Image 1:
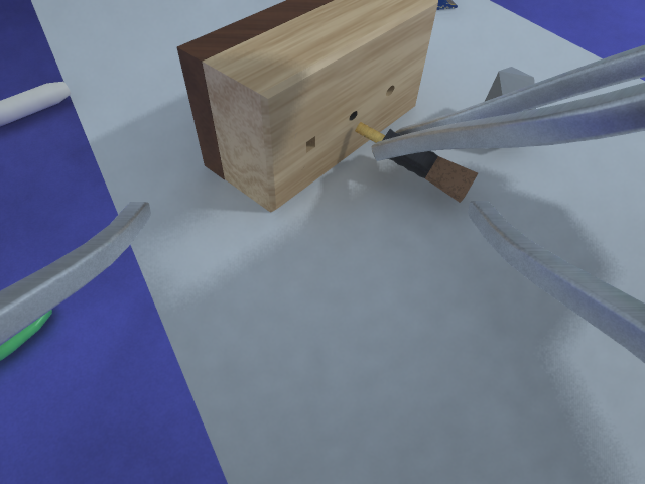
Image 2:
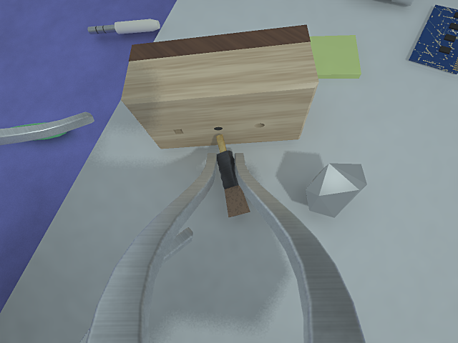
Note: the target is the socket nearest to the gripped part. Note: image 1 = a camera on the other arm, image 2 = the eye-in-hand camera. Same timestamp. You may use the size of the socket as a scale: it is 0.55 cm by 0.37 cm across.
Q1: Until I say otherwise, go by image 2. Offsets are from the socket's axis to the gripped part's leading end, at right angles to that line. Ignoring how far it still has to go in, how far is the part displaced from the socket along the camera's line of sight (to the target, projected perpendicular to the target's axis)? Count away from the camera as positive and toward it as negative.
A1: +3.9 mm

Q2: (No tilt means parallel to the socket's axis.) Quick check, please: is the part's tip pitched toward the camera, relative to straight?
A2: Yes

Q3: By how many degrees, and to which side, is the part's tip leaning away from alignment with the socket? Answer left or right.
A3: 13 degrees, left

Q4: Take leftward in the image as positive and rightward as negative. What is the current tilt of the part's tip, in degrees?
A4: 13°

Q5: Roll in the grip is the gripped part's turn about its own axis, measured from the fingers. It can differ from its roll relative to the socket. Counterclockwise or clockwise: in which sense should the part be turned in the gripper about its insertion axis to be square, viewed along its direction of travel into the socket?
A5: Clockwise

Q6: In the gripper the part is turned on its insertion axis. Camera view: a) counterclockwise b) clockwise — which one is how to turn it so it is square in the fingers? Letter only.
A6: b
